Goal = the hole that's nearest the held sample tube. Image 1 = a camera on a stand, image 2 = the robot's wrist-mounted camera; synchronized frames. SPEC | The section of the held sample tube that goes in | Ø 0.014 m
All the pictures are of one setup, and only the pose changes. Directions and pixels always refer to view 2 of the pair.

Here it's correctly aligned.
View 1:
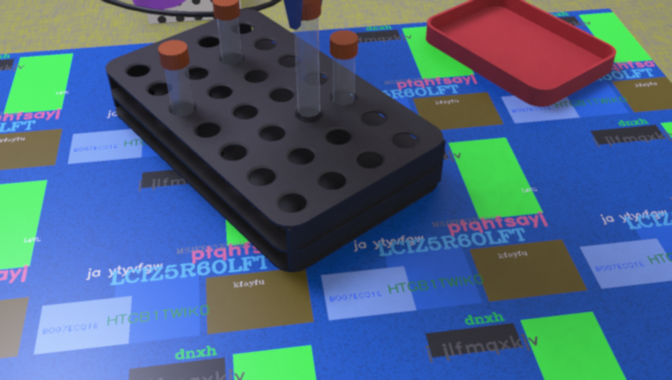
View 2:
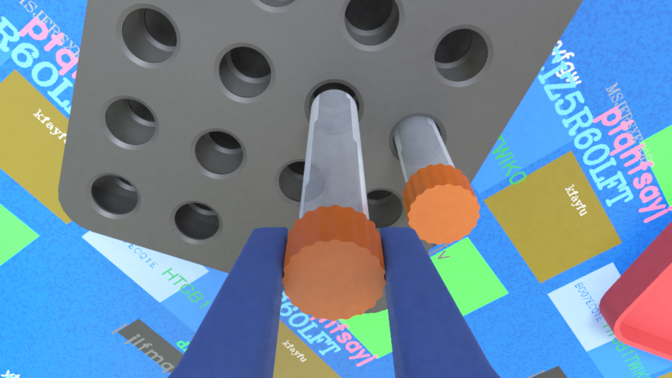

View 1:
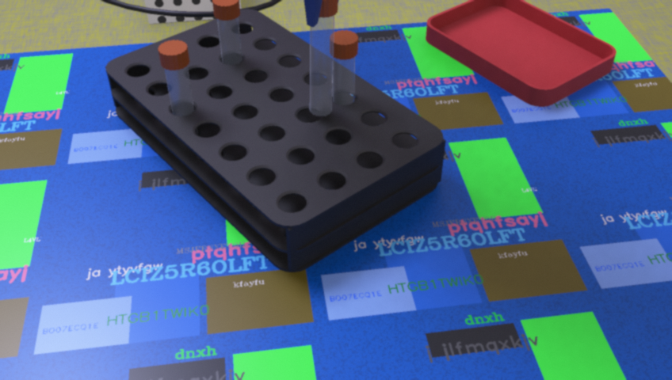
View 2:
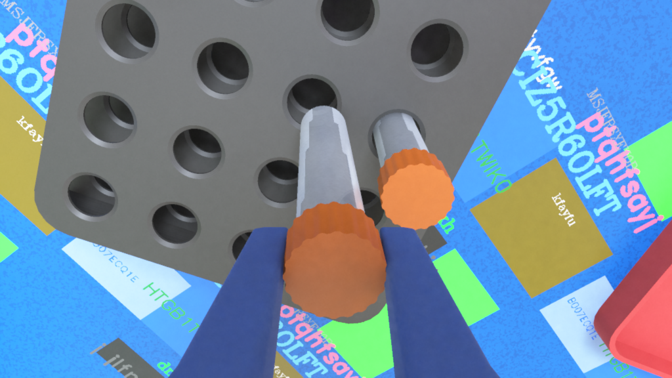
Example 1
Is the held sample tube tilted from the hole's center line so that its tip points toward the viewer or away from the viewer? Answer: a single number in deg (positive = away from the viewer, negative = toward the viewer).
0
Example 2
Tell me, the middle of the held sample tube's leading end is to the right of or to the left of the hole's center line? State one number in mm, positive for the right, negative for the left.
4
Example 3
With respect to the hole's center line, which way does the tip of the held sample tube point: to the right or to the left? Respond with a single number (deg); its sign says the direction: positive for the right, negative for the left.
-3
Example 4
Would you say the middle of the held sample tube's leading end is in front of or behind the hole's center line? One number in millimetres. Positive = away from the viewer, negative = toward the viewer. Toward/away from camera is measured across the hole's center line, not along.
6
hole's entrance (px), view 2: x=312, y=104

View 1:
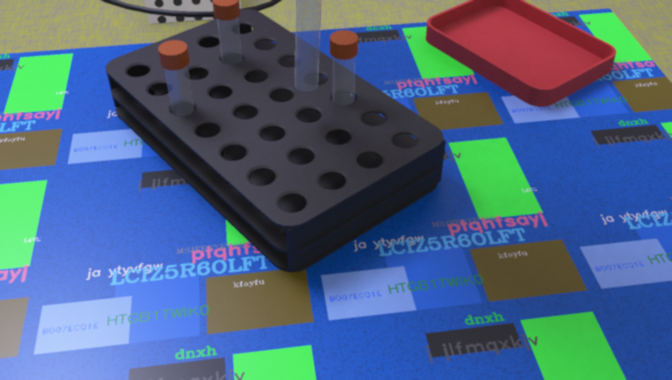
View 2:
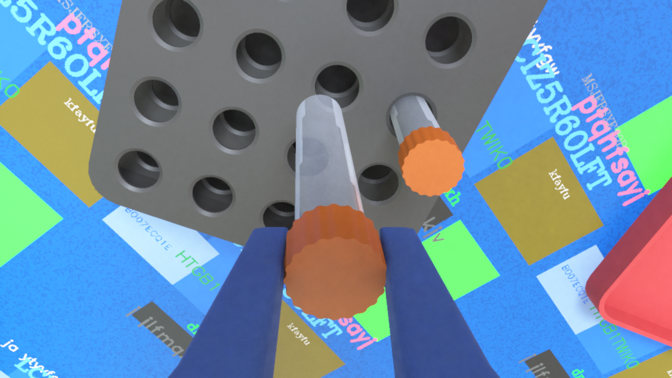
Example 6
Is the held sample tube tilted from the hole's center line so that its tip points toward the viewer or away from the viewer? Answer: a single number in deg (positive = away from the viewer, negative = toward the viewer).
-2
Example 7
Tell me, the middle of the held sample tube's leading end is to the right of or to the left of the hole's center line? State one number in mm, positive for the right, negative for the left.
-6
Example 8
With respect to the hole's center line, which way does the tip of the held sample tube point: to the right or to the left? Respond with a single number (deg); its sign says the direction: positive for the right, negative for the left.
-4
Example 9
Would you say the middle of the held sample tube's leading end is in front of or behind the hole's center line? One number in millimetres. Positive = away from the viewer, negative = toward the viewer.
2
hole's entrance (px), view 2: x=337, y=87

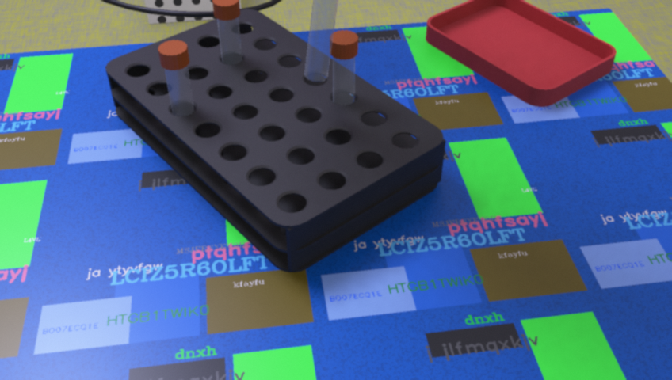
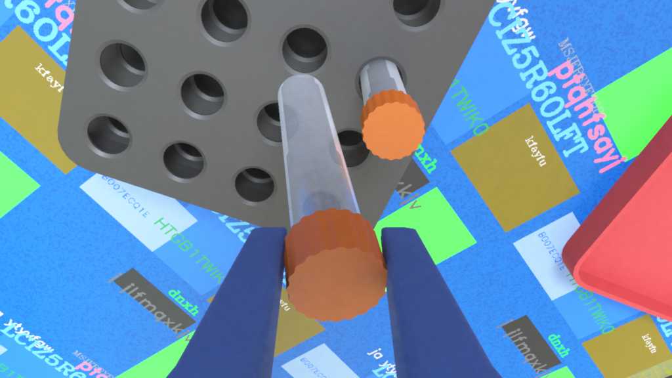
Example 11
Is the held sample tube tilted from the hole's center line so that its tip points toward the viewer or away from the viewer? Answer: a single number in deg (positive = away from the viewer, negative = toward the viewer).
-3
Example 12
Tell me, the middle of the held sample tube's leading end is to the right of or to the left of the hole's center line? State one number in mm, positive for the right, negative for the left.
1
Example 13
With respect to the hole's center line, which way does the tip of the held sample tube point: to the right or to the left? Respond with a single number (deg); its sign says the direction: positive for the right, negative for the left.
-8
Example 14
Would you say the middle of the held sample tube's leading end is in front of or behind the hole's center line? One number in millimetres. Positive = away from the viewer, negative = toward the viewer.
5
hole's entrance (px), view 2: x=304, y=51

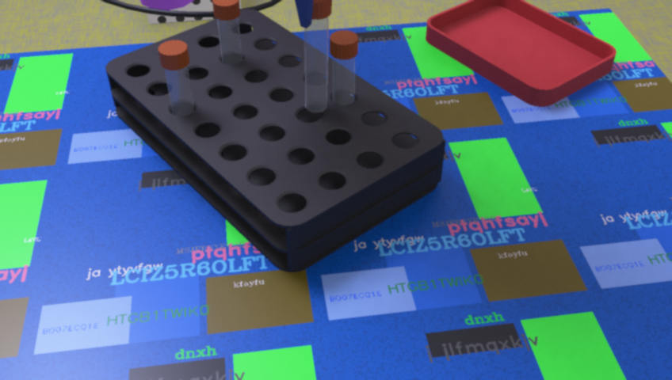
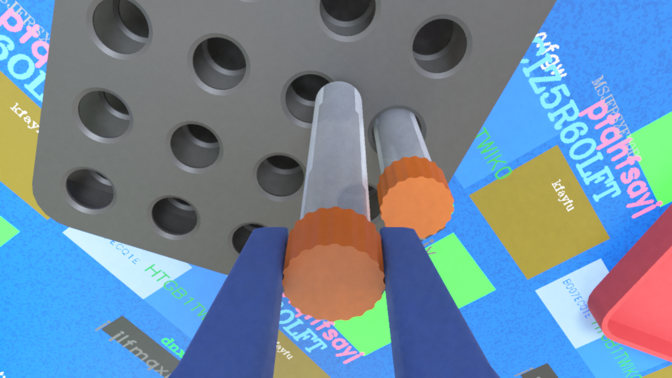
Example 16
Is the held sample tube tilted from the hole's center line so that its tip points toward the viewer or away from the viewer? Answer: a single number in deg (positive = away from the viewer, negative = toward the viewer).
-2
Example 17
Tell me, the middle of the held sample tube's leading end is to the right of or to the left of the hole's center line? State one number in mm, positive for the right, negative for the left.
8
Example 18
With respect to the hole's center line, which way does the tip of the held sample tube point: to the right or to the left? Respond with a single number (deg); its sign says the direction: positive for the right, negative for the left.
1
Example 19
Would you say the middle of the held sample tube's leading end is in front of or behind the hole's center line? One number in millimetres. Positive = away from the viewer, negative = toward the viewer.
0
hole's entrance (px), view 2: x=310, y=100
